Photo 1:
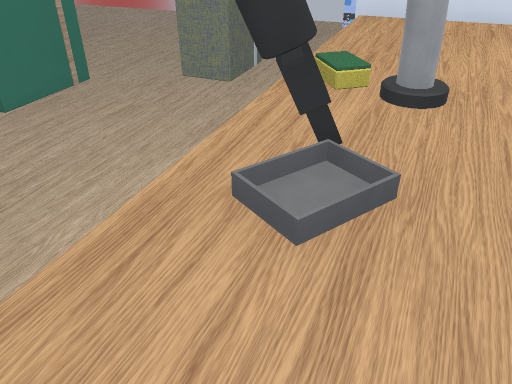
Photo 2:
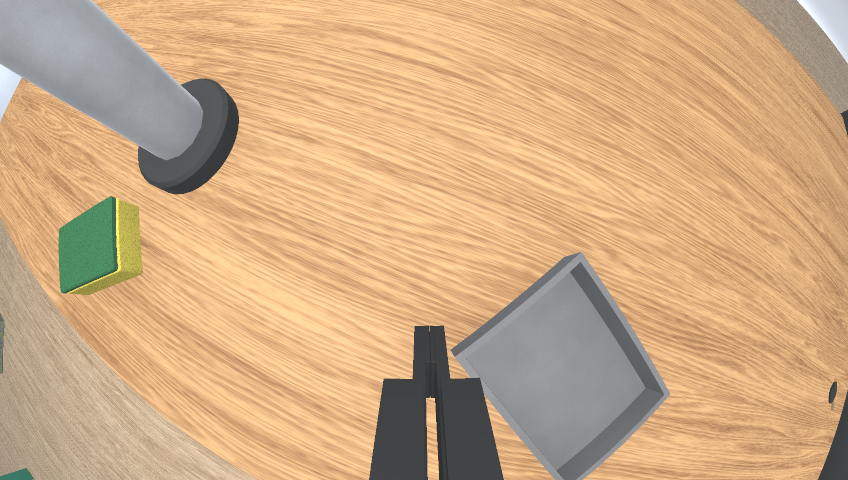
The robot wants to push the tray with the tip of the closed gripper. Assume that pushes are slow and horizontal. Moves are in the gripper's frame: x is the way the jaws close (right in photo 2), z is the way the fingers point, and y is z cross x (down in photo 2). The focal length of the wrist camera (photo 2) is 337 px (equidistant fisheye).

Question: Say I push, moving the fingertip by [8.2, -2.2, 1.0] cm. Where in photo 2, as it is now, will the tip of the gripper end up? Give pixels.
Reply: [571, 295]

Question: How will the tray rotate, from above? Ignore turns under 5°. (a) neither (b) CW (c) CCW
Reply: b

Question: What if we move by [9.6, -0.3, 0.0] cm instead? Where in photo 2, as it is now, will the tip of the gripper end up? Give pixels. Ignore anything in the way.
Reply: [592, 329]
